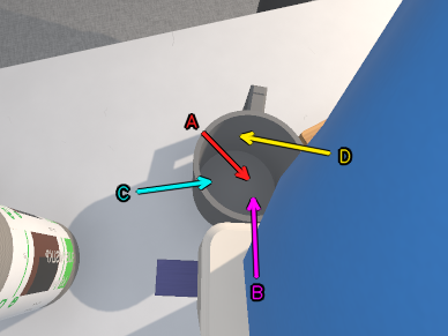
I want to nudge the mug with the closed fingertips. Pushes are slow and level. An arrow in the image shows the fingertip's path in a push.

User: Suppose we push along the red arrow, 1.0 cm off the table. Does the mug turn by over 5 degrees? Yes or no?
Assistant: Yes
